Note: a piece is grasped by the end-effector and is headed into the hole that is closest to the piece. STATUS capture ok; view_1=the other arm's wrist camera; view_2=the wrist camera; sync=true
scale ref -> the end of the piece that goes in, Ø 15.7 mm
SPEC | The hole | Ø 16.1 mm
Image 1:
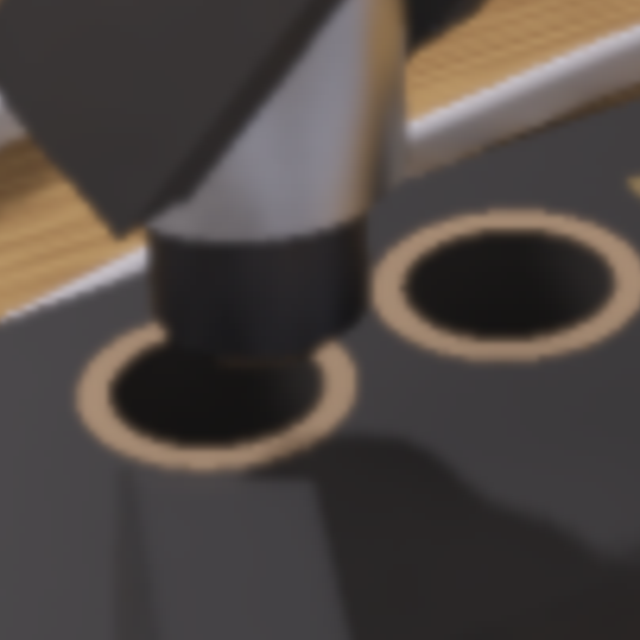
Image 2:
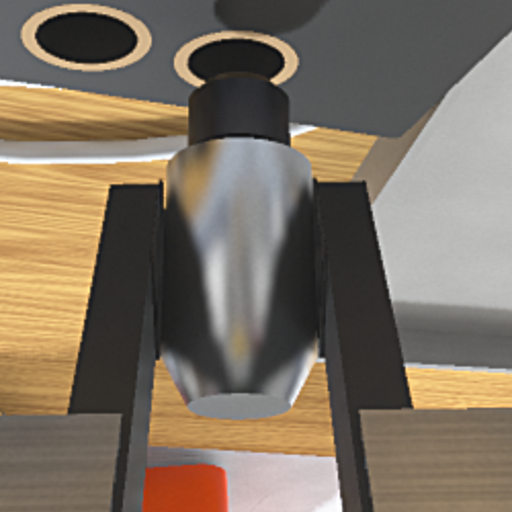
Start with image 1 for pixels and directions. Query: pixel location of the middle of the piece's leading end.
(261,326)

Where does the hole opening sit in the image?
(216,388)

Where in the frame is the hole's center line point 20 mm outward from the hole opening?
(197,153)

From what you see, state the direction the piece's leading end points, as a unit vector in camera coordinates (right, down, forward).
[0.10, 0.85, 0.51]

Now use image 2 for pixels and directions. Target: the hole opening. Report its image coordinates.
(236,63)

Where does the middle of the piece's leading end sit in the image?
(238,88)

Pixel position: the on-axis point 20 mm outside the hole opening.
(237,175)

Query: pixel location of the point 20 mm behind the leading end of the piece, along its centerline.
(239,207)

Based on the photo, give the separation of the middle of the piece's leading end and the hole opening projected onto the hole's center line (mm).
7.7

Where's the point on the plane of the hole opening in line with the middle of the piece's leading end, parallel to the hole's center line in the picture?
(238,46)

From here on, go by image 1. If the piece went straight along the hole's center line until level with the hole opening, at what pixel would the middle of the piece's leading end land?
(268,415)

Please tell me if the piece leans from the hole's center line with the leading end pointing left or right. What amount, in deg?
0 deg

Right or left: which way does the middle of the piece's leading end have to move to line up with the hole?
Left

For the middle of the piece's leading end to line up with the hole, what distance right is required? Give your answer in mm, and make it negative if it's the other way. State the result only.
-3.6

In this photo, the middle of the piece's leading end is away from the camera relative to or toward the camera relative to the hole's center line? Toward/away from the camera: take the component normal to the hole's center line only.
Toward

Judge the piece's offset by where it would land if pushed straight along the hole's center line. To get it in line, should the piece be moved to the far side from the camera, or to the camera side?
To the far side from the camera, 4.0 mm.

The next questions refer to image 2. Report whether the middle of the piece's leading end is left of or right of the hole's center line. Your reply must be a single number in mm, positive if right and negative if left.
0.4
